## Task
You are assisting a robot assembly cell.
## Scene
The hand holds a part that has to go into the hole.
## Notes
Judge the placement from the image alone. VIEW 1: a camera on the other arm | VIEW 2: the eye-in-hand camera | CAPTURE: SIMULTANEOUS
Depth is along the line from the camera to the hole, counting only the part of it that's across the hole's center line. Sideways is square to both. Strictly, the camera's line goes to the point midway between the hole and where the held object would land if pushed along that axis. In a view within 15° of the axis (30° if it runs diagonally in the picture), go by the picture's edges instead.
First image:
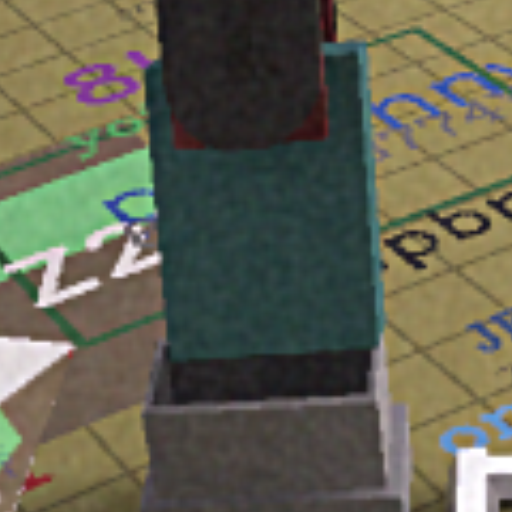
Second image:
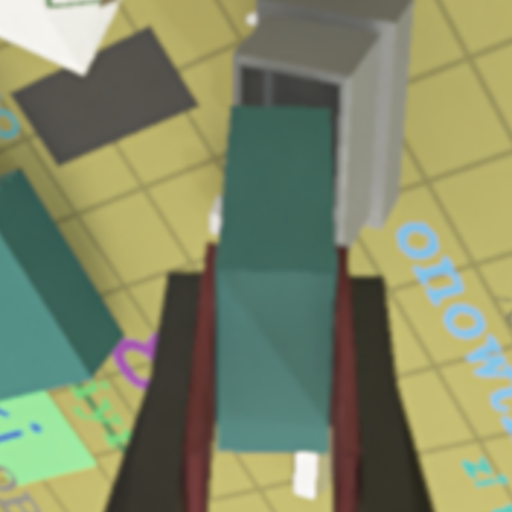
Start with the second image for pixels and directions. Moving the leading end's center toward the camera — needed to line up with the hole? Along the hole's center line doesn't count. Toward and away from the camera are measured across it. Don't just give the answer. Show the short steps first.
The second image: leading end at (278, 191), hole at (287, 163)
The first image: leading end at (279, 343), hole at (263, 367)
Let g be the gap along the axis, d the offset away from the second image's camera, and s the offset to the right in the second image
s ≈ 1.2 mm
In the second image it looks 3.8 mm out along the axis: 0.6 g + 0.8 d = 3.8
In the first image it looks 2.8 mm out along the axis: 0.83 g - 0.34 d + 0.44 s = 2.8
Solving: g = 3.6 mm, d = 2.1 mm
Final answer: yes
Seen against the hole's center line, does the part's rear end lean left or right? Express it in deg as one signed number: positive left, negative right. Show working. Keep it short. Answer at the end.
Leading end at (278, 191)
30 mm back along its center line: (275, 328)
If it were straight, that would be at (187, 319)
The difference has a component of 75.7 px right
At about 8.53 px/mm, that's 75.7 / 8.53 = 8.9 mm
Its rear end leans asin(8.9 / 30) = 17° that way, so its leading end points left
Final answer: -17
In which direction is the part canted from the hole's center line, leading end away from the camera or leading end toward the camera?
away
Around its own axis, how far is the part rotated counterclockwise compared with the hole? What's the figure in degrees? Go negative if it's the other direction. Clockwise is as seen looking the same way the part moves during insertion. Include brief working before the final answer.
Across its leading end, its midline runs from (230, 190) to (326, 192)
Matched to the hole, that would run from (230, 190) to (326, 192)
So it's rolled about 0°
Final answer: 0
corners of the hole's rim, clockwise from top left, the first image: (164, 342), (373, 331), (368, 394), (151, 406)
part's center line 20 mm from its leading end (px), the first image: (266, 187)
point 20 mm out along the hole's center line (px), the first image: (246, 234)
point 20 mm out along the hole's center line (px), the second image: (231, 240)
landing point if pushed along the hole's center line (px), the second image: (287, 178)
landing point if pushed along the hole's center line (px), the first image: (282, 366)
